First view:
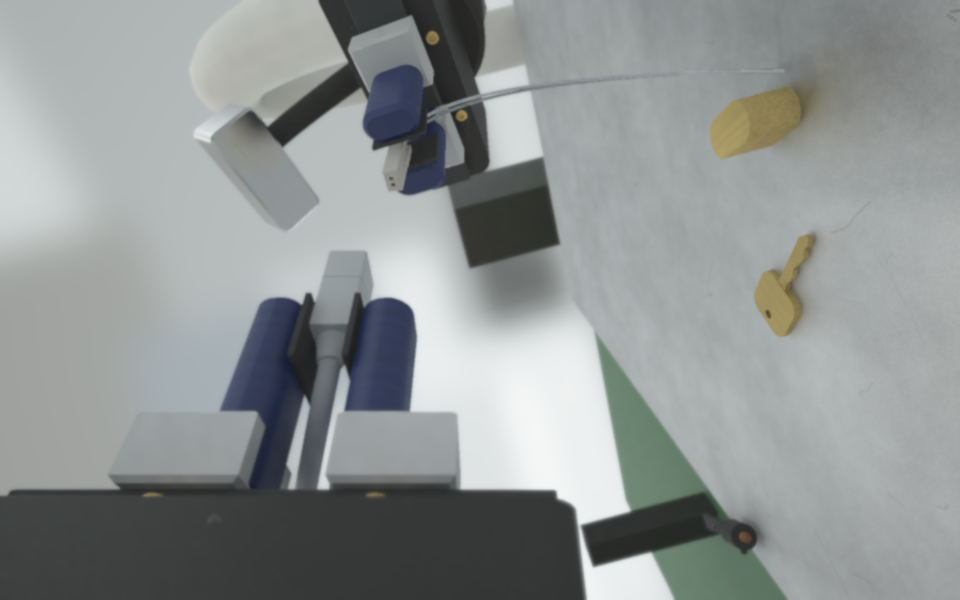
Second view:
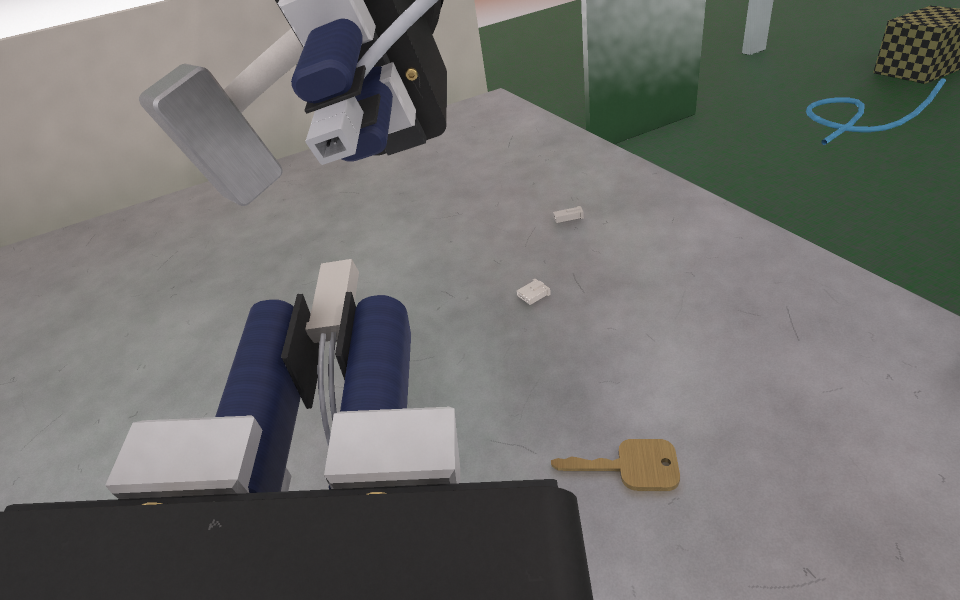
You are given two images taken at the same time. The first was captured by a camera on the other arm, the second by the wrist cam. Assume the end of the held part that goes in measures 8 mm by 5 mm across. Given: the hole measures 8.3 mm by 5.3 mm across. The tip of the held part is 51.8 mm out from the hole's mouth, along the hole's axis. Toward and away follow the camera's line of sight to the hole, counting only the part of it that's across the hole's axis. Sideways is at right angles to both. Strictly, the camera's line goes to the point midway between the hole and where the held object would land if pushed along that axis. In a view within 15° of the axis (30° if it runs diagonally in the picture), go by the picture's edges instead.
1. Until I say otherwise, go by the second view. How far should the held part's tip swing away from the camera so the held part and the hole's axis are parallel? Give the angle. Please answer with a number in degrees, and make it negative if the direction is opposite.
2
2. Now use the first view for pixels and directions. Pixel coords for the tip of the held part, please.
(392, 181)
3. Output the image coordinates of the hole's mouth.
(352, 268)
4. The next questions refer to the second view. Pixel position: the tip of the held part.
(340, 266)
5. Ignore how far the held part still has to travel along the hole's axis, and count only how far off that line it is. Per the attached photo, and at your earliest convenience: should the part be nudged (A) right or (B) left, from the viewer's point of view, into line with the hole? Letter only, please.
B
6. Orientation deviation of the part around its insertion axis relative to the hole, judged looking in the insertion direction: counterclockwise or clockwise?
clockwise
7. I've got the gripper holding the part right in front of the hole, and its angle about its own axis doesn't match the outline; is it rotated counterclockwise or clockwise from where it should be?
It's rotated 8° clockwise from where it should be.
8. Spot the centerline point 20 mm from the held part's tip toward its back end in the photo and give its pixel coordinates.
(329, 332)
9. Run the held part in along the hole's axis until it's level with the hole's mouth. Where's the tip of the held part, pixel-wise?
(362, 147)
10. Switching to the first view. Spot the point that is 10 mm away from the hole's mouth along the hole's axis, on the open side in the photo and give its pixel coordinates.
(358, 243)
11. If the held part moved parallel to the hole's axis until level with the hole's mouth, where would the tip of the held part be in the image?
(371, 293)
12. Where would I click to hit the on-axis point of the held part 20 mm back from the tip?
(400, 148)
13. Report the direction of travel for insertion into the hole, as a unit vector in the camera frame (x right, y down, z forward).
[0.00, 0.73, -0.68]
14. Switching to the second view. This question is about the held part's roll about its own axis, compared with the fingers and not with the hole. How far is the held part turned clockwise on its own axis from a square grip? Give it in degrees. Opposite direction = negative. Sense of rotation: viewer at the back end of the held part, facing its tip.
-10
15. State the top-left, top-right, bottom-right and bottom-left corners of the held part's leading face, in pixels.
(321, 262), (351, 257), (359, 271), (329, 275)
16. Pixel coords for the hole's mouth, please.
(330, 147)
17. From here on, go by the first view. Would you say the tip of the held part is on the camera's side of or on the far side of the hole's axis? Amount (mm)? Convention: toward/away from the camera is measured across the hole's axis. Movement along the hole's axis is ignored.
far side, 7.7 mm
